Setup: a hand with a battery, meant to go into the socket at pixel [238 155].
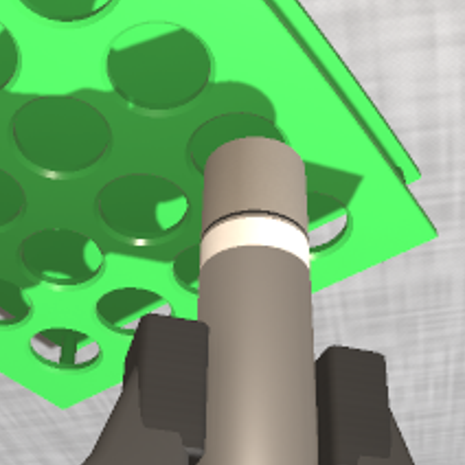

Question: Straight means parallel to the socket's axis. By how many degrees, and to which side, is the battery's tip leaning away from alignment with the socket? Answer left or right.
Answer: 2.1 degrees, right
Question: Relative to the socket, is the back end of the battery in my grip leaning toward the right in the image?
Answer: No
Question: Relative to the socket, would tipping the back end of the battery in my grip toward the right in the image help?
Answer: Yes
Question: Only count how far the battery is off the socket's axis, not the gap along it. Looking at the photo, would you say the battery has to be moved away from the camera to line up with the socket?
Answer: Yes
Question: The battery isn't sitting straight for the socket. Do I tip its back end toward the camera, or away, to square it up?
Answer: Toward
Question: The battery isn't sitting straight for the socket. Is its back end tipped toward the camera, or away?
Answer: Away
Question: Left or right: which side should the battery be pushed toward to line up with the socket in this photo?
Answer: left
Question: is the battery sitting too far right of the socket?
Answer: yes
